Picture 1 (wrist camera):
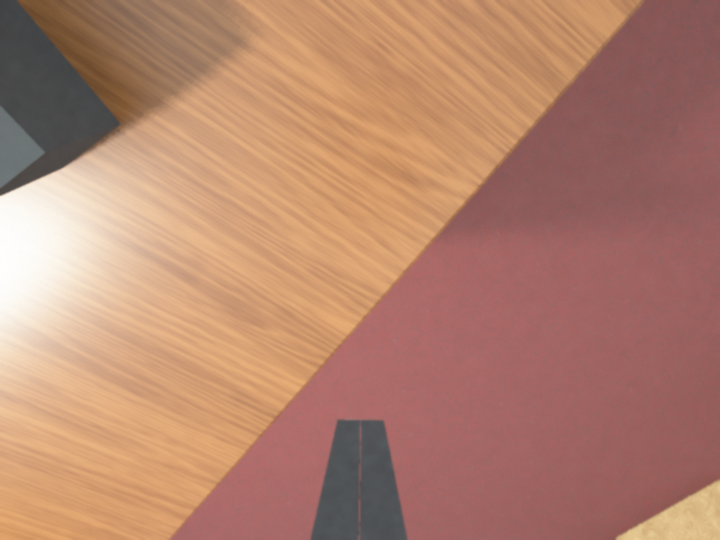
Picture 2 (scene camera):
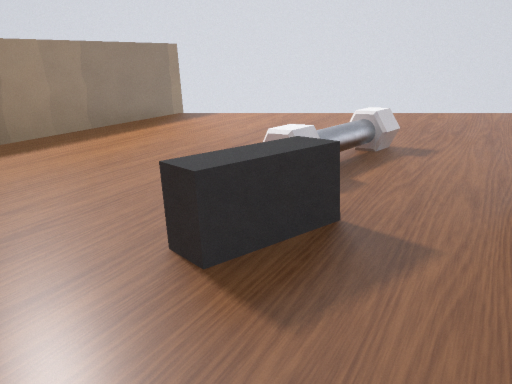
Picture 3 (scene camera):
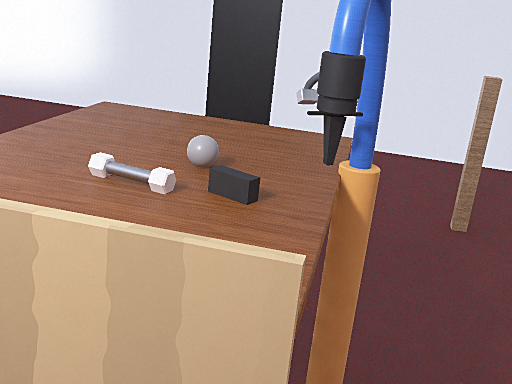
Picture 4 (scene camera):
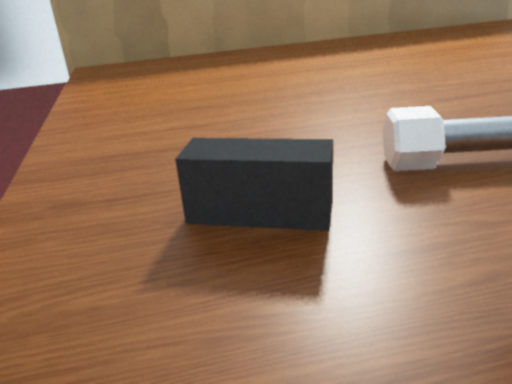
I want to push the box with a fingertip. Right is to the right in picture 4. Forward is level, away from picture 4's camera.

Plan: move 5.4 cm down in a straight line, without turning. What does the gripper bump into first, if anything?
Nothing
